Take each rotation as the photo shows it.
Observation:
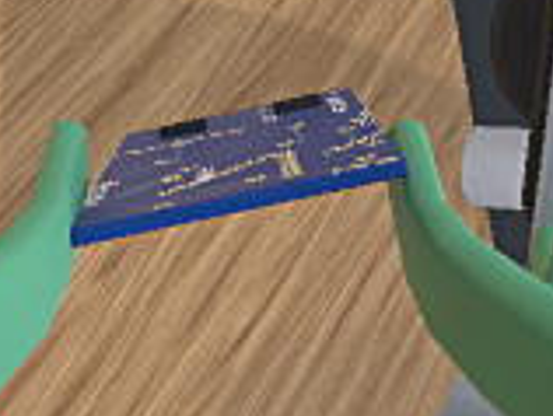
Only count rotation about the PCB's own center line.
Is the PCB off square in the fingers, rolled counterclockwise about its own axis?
yes
